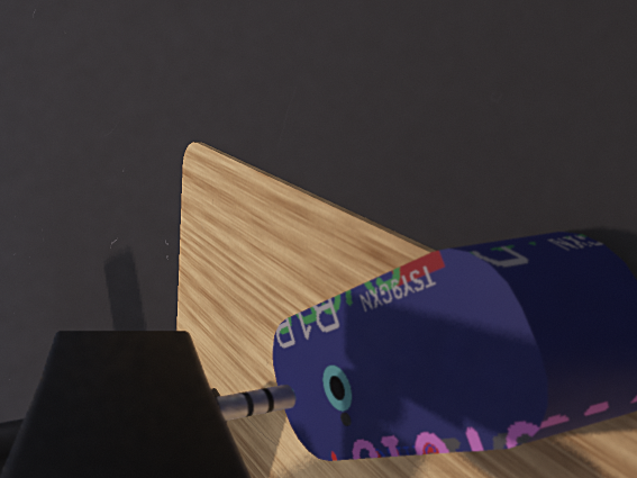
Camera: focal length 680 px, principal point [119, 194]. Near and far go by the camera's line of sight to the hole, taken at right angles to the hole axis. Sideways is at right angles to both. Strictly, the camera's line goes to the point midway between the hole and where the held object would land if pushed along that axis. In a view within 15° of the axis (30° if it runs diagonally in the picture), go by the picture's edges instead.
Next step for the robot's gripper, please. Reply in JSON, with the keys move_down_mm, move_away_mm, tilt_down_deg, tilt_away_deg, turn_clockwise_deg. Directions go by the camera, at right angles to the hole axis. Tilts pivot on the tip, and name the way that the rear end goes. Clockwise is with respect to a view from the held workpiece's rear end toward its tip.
{"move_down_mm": 0.4, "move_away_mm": -0.6, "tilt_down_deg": 2, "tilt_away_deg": 2, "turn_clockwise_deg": 0}
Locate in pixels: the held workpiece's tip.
[291, 395]
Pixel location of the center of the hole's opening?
[337, 387]
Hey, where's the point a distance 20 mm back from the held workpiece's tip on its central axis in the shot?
[173, 417]
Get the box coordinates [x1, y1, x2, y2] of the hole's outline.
[329, 375, 345, 400]
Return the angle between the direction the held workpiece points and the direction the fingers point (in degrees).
70
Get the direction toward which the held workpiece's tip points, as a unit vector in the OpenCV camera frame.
[0.94, -0.06, 0.34]
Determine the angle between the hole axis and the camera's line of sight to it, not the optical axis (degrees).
56
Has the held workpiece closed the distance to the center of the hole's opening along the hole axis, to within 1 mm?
no
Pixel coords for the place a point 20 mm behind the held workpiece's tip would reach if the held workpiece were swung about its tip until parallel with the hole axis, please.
[172, 422]
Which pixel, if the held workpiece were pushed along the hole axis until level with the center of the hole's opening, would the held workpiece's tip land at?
[334, 385]
